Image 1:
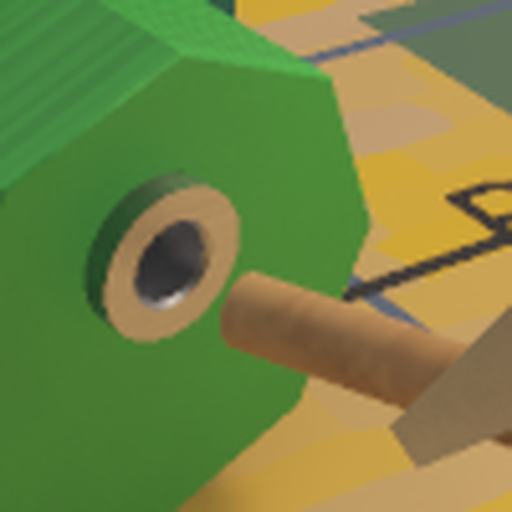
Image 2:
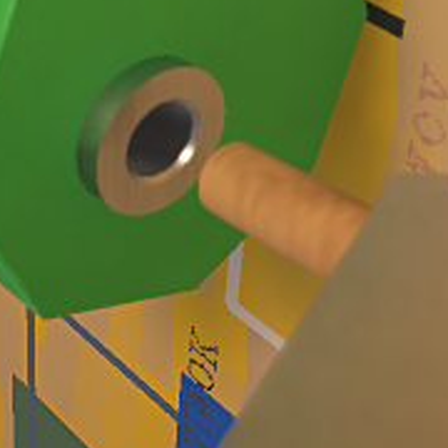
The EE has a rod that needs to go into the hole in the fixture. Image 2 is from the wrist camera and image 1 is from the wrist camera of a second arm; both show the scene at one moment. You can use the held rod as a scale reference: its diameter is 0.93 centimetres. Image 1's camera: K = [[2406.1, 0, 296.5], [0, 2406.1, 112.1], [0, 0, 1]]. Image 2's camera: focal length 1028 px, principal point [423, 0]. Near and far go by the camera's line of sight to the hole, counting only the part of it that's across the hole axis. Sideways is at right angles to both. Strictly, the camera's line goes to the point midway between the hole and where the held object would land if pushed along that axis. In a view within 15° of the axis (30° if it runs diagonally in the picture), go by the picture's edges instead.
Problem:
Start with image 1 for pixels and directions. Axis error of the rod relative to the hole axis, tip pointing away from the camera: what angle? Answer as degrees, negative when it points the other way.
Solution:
-2
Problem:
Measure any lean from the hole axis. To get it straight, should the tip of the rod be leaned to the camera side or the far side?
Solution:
Lean it 2° to the far side.
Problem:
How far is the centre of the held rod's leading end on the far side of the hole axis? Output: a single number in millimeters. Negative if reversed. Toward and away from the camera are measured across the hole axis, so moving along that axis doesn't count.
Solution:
0.5
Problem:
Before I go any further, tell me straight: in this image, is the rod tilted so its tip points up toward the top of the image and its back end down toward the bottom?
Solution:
No
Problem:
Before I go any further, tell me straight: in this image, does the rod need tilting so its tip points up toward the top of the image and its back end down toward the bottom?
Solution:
Yes
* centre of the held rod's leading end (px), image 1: [244, 310]
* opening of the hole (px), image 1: [173, 264]
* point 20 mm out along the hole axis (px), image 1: [282, 341]
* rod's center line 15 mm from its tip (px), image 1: [347, 346]
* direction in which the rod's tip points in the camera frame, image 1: [-0.79, -0.23, 0.57]
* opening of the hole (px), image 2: [164, 141]
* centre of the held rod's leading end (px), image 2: [231, 178]
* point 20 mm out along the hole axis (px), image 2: [274, 209]
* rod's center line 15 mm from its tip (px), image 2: [307, 220]
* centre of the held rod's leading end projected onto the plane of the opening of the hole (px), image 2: [164, 137]
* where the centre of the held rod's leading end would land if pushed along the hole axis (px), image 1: [177, 263]
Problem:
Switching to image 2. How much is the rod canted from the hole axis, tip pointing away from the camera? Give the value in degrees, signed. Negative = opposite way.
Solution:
13
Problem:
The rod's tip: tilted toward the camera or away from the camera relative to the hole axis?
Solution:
away
